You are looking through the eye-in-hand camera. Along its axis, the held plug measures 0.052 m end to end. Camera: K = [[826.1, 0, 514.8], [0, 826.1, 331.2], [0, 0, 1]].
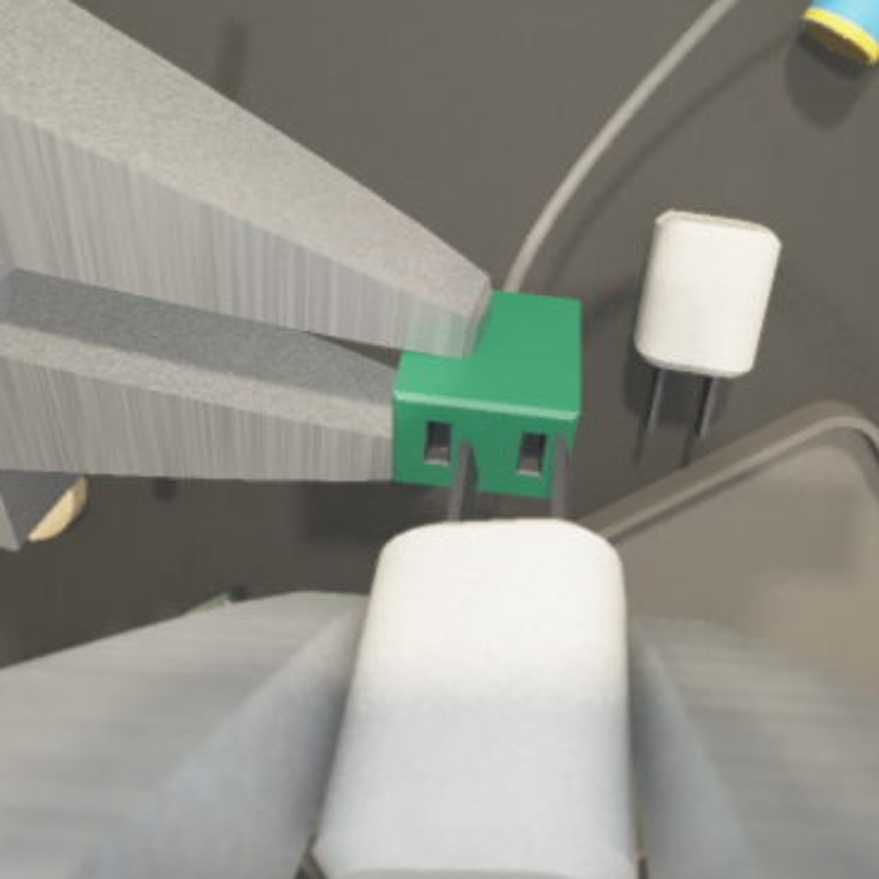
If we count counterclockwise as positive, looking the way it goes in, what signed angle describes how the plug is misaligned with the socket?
15°
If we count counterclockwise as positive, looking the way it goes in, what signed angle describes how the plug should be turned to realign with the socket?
-15°
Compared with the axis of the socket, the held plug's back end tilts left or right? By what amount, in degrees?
0 degrees
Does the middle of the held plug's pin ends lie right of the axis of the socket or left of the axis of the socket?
right
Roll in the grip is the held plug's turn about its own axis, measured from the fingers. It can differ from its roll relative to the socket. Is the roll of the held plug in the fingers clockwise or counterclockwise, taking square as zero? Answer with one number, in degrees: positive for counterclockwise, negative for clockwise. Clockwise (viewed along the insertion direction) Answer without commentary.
10
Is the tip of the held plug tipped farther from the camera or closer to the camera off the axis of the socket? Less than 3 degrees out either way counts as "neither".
neither
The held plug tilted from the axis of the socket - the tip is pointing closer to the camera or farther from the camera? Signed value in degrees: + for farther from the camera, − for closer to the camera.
-1
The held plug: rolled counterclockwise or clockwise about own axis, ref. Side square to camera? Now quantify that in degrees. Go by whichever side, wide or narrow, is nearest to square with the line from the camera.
12 degrees counterclockwise
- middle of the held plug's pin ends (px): (515, 452)
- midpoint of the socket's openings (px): (484, 449)
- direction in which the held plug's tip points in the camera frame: [0.07, -0.63, 0.77]
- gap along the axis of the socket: 0.2 mm
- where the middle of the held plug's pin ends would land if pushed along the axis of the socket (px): (515, 451)
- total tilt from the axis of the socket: 1 degree
